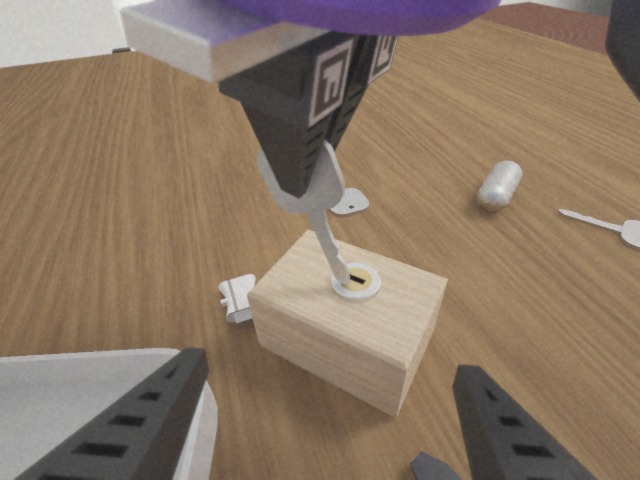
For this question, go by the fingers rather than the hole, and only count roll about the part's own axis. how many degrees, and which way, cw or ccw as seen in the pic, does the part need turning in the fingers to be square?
11° cw

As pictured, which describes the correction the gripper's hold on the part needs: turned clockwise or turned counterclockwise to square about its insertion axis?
It needs to be turned clockwise.

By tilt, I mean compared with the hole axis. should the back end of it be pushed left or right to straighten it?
right

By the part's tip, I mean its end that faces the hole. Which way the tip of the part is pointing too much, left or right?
It points too much to the right.

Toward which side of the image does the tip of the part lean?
Right

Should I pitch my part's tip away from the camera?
Yes.

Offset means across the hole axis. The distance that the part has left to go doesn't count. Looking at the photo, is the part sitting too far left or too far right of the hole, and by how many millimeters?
Too far left, 3.6 mm

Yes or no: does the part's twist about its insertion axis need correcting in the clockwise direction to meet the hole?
Yes

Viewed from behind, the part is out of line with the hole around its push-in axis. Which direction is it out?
Counterclockwise

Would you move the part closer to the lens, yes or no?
No

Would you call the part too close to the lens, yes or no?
Yes
